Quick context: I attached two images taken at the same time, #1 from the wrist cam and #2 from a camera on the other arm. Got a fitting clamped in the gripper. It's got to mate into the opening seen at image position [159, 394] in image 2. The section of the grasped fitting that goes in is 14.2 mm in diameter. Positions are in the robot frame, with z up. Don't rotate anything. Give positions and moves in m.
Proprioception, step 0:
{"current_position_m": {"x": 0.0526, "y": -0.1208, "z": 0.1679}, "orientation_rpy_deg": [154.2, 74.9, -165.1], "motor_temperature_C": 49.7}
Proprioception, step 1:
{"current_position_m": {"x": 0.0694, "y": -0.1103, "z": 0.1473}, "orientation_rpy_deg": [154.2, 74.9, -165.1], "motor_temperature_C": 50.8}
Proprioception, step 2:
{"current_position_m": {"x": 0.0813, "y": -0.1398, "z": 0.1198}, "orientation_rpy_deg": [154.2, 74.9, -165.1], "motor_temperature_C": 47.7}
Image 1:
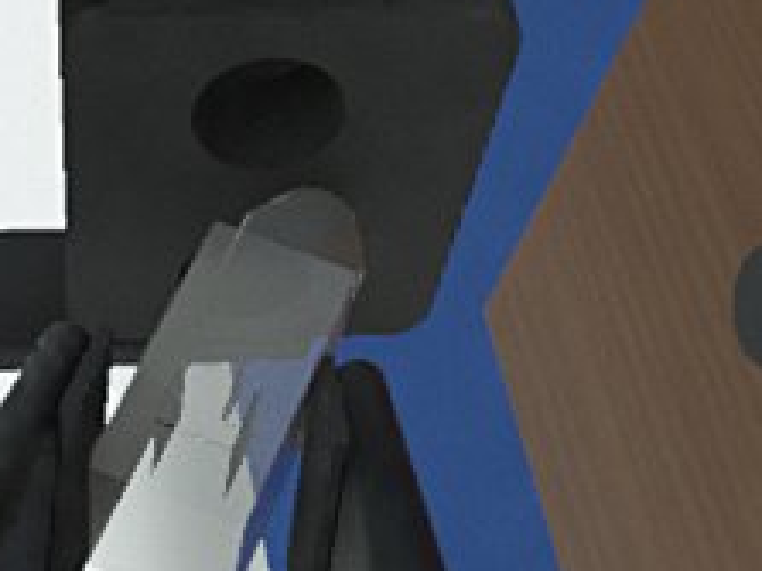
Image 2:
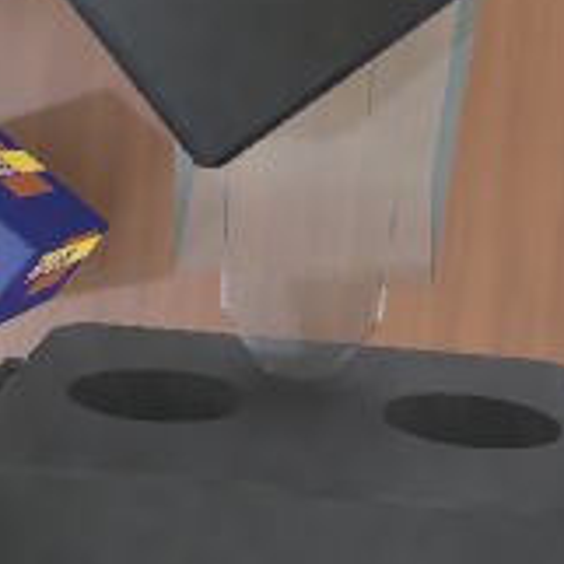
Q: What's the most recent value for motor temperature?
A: 47.7 C
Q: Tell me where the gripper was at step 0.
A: {"x": 0.0526, "y": -0.1208, "z": 0.1679}
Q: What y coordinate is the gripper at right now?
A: -0.1398
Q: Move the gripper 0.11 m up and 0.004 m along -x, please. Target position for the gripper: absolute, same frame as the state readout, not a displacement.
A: {"x": 0.0773, "y": -0.1398, "z": 0.2298}
